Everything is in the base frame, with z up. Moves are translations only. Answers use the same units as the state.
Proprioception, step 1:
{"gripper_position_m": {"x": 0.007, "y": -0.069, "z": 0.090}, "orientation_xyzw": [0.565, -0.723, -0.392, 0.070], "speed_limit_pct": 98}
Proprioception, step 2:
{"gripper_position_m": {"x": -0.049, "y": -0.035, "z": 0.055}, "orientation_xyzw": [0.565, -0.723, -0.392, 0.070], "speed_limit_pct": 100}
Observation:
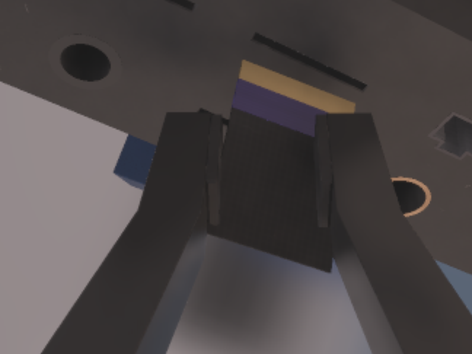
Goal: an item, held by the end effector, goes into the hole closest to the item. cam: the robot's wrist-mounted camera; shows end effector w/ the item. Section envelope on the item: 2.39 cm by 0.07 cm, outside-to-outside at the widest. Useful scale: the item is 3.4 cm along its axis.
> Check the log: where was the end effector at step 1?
{"x": 0.007, "y": -0.069, "z": 0.090}

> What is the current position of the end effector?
{"x": -0.049, "y": -0.035, "z": 0.055}

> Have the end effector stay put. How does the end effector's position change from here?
{"x": 0.000, "y": 0.000, "z": 0.000}

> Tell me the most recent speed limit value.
100%
